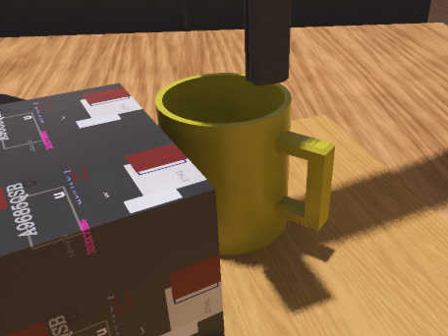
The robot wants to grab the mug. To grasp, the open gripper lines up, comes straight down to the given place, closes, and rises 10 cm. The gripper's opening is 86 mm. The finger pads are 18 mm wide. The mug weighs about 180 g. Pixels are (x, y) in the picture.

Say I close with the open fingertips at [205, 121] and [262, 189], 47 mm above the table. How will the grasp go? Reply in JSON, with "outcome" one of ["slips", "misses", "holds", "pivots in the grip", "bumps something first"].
{"outcome": "holds"}
